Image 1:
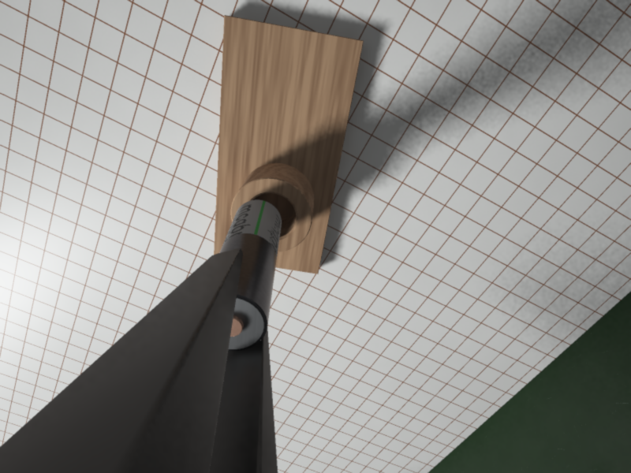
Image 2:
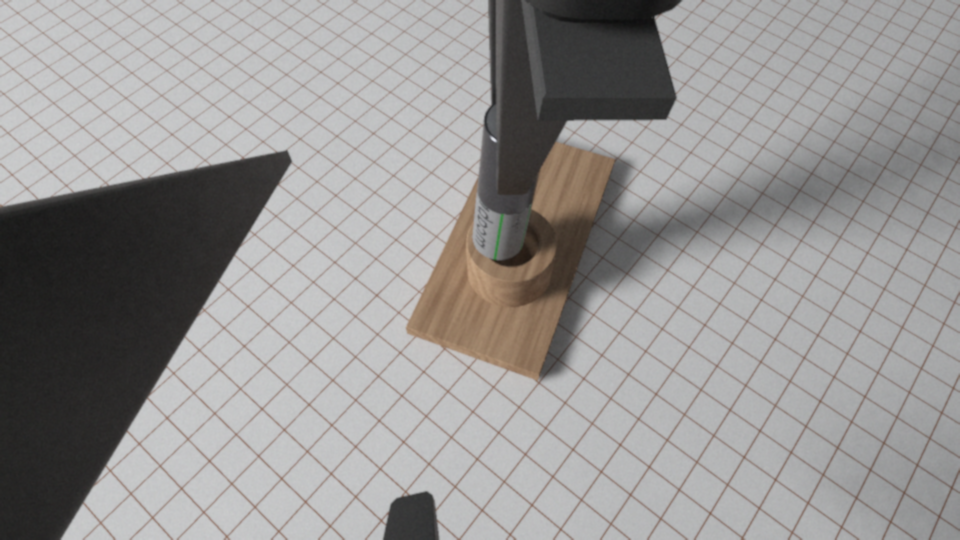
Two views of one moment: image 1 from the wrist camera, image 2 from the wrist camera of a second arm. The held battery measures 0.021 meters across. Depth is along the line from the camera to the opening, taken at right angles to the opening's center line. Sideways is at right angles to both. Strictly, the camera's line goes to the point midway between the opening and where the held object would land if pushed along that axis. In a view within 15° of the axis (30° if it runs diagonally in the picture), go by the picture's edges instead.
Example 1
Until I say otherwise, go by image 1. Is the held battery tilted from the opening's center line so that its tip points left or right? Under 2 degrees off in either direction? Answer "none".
left

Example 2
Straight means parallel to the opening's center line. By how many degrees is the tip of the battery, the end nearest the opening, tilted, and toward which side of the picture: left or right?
3° to the left

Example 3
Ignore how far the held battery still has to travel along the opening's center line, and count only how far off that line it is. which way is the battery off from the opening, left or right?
left

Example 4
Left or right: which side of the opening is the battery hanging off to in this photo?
left

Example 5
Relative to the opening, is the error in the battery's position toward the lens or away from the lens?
Away from the lens

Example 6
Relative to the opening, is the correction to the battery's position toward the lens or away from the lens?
Toward the lens
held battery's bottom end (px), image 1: (258, 221)
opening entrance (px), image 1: (271, 217)
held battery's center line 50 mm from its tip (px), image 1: (241, 284)
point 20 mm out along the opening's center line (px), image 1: (264, 236)
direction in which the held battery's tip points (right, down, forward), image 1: [-0.03, -0.45, 0.89]
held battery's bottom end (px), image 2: (498, 237)
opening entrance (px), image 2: (511, 241)
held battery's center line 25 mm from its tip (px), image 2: (503, 203)
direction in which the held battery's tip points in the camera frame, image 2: [-0.06, 0.47, 0.88]
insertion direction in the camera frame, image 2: [0.00, 0.49, 0.87]
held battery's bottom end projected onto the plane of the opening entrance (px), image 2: (498, 241)
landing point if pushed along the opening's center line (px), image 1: (259, 218)

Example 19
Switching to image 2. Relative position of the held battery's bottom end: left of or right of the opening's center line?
left

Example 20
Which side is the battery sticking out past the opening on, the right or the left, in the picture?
left
